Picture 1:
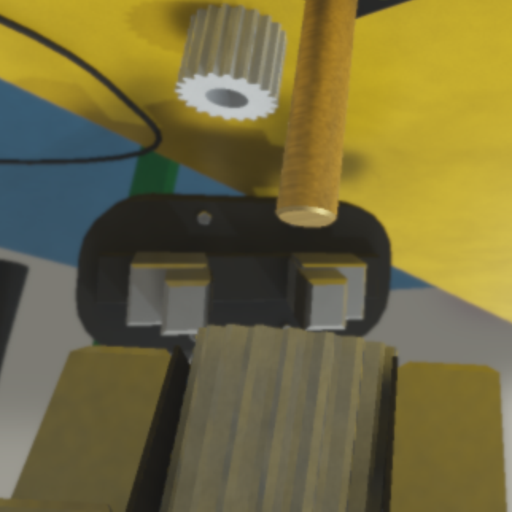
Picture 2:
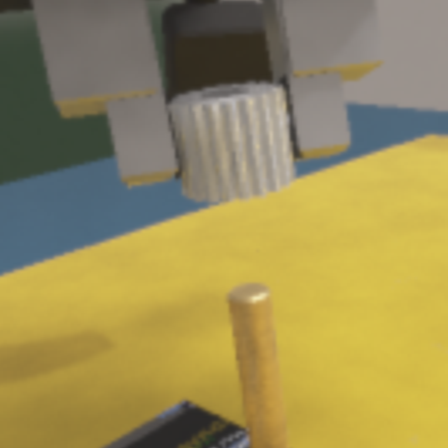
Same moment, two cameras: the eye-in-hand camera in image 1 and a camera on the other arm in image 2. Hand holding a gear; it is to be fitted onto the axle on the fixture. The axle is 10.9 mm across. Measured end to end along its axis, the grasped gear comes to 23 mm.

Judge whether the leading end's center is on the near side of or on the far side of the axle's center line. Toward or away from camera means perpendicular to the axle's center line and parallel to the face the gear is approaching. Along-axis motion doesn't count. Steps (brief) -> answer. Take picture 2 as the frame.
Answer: Picture 2: leading end at (240, 185), axle at (248, 290)
Picture 1: leading end at (299, 341), axle at (305, 219)
Let g be the gap along the axis, d the offset away from picture 2's camera, and s the offset to the right in picture 2
s ≈ 1.4 mm
In picture 2 it looks 26.9 mm out along the axis: 0.92 g + 0.39 d = 26.9
In picture 1 it looks 17.5 mm out along the axis: 0.96 g - 0.28 d = 17.5
Solving: g = 22.7 mm, d = 15.4 mm
Answer: far side

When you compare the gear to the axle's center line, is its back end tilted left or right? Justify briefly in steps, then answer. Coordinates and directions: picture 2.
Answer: Leading end at (240, 185)
20 mm back along its center line: (226, 105)
If it were straight, that would be at (229, 105)
The difference has a component of 3.0 px left
At about 4.12 px/mm, that's 3.0 / 4.12 = 0.7 mm
Its back end leans asin(0.7 / 20) = 2° that way, so its leading end points right
Answer: left

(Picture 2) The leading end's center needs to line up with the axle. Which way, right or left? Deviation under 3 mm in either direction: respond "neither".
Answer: neither
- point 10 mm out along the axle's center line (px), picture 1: (299, 274)
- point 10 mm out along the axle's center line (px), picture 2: (243, 252)
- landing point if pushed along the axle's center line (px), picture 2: (251, 267)
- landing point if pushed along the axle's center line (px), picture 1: (316, 192)
